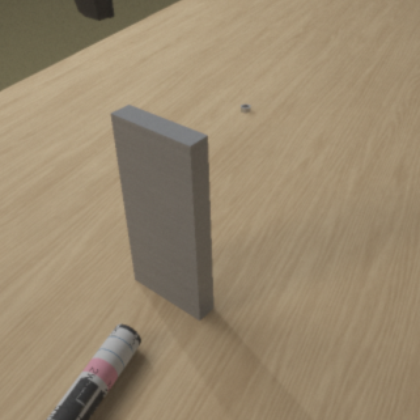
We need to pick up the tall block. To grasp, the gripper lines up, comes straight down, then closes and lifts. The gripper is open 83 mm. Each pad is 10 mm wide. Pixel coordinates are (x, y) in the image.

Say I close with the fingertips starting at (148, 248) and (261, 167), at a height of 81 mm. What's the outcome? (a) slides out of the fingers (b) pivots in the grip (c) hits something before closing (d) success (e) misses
d
